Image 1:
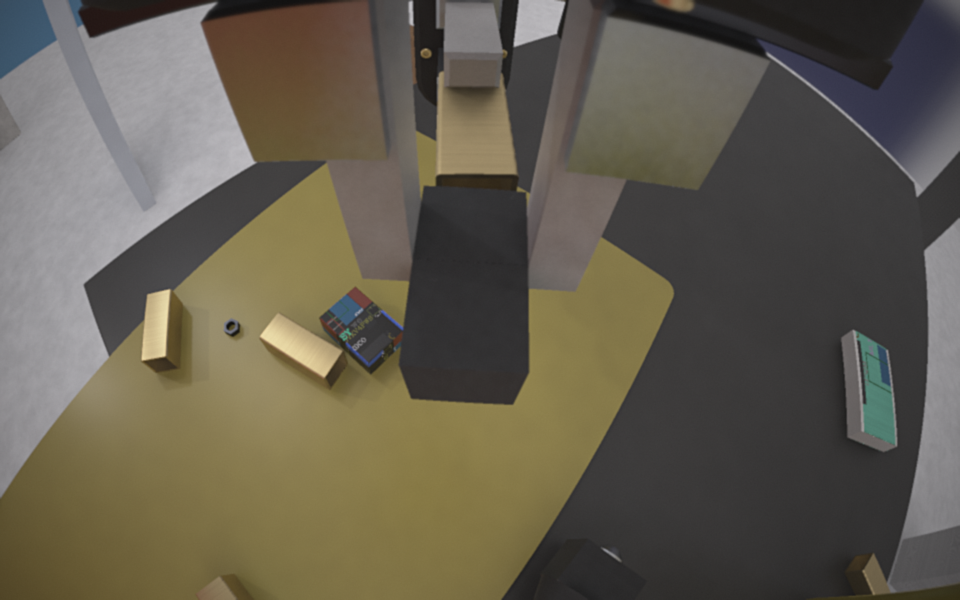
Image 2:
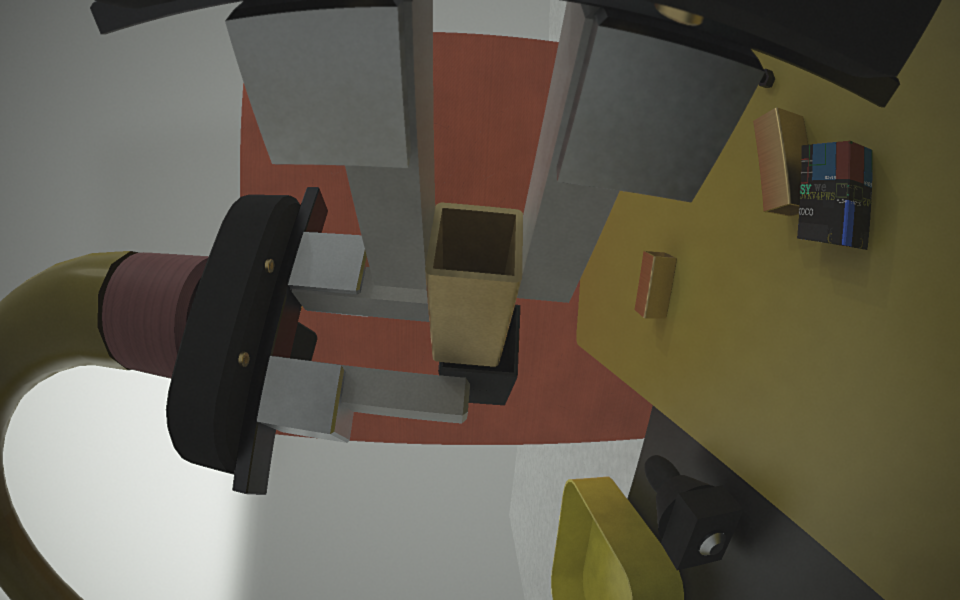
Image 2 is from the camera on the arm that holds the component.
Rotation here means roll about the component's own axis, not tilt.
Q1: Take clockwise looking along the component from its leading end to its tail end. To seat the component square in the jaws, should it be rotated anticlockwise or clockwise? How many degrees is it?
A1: 0°

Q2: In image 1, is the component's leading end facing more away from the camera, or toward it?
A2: Toward
